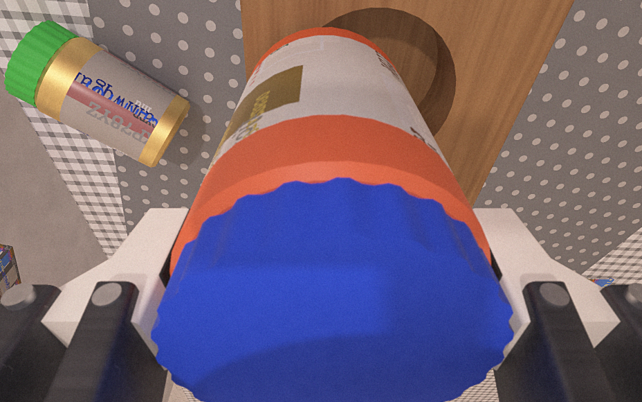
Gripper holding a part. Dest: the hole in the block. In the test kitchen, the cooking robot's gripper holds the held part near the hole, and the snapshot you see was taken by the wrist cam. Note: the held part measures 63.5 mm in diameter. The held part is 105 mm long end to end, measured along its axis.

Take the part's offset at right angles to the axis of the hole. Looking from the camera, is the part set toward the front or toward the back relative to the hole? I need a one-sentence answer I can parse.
It is set toward the back.
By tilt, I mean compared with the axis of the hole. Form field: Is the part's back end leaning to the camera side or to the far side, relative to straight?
The back end leans 4° to the camera side.
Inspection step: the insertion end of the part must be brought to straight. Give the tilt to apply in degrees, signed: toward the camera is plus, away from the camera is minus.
4°
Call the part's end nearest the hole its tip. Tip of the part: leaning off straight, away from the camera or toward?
Away
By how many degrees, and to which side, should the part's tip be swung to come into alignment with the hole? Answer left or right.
2 degrees, right
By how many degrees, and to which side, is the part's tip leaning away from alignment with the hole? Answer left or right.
2 degrees, left
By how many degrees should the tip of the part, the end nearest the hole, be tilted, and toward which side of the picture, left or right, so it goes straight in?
2° to the right
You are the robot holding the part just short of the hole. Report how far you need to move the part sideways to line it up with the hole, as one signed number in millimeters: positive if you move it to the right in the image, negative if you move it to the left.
+19 mm
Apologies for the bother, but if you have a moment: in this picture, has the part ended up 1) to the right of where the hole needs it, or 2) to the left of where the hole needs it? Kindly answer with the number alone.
2
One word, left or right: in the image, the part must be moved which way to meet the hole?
right
